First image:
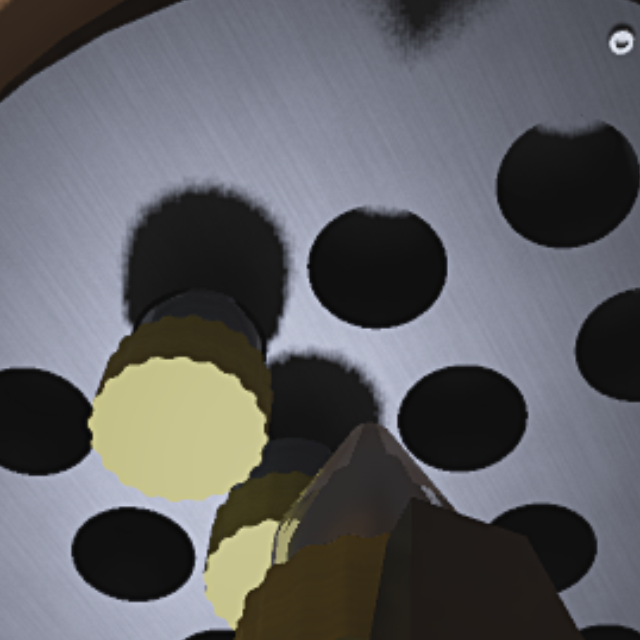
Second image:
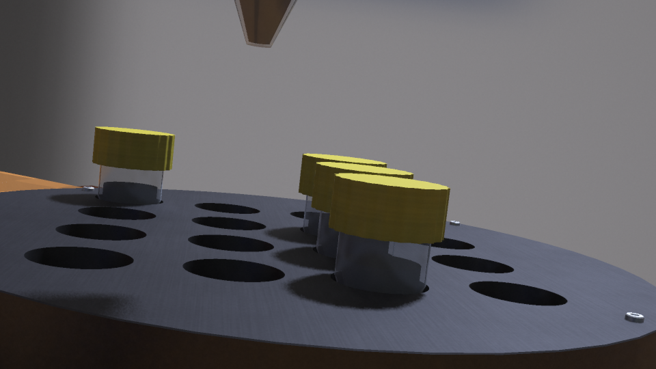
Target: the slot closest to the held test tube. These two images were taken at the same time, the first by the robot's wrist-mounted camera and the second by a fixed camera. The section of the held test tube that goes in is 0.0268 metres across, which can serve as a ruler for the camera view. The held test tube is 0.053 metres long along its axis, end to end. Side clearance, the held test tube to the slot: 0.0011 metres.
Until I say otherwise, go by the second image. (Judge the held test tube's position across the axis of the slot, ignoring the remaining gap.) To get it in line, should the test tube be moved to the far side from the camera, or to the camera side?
To the far side from the camera, 4.0 mm.
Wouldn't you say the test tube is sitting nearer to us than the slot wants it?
Yes
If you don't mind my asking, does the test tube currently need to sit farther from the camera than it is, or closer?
farther
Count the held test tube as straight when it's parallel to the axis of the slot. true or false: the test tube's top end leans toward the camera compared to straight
false
